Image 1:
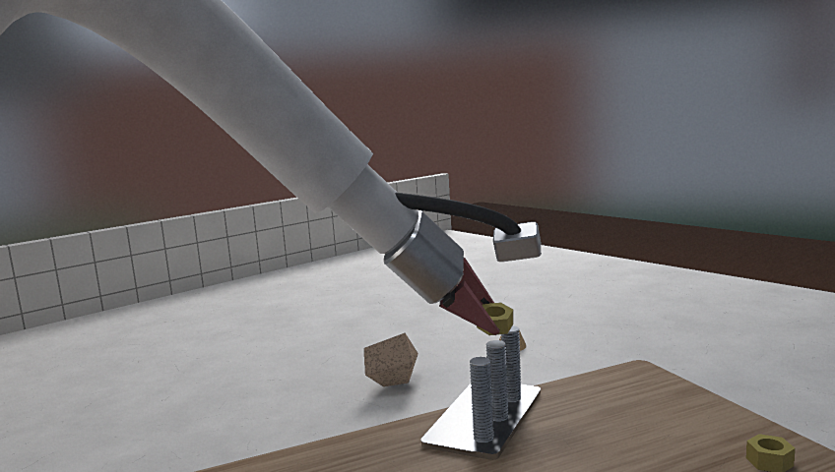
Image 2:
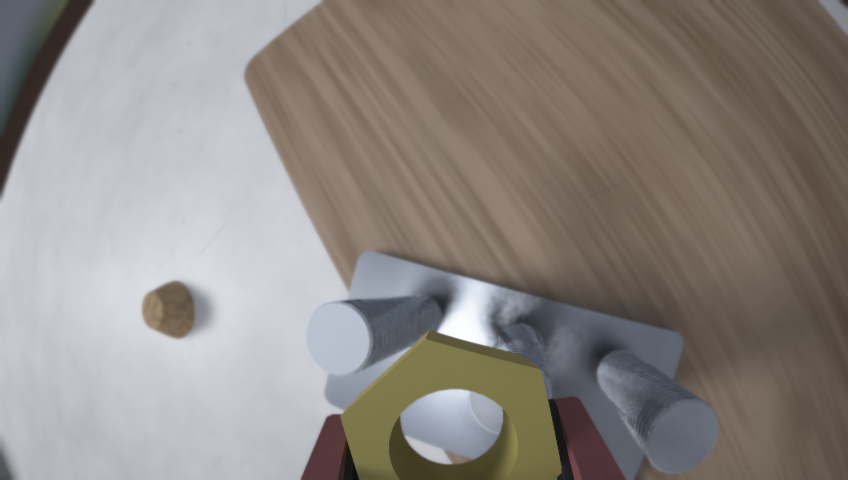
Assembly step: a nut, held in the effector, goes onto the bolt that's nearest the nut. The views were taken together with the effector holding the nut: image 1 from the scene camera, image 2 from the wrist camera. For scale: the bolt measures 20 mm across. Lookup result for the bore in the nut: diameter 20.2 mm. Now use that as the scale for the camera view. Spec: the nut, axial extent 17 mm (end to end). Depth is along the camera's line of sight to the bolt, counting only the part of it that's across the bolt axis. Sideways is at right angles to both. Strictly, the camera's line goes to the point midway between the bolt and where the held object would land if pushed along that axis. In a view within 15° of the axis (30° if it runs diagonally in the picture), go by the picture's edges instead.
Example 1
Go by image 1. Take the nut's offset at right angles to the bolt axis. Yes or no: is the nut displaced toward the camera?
No
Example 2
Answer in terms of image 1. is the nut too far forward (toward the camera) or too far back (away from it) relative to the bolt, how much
too far back, 10.4 mm
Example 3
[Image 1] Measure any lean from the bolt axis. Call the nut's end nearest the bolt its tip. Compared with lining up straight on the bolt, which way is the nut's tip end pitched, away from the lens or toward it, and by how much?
Away from the lens, 12.3°
